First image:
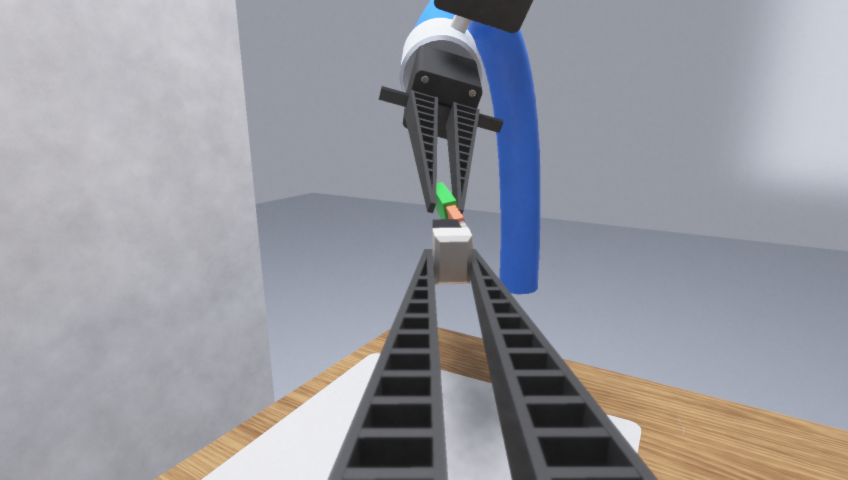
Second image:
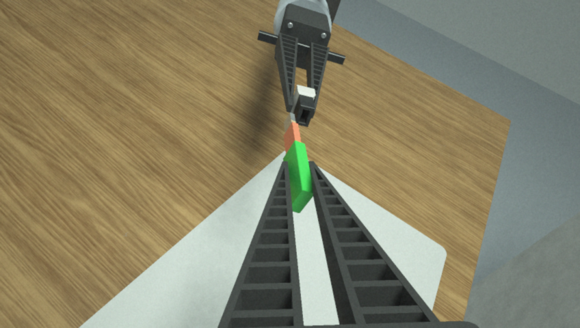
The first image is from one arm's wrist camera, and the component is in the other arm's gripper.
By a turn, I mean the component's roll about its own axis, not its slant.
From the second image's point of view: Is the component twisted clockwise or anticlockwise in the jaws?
clockwise

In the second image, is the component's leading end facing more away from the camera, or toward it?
away

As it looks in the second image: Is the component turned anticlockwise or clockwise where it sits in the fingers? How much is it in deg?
clockwise, 27°
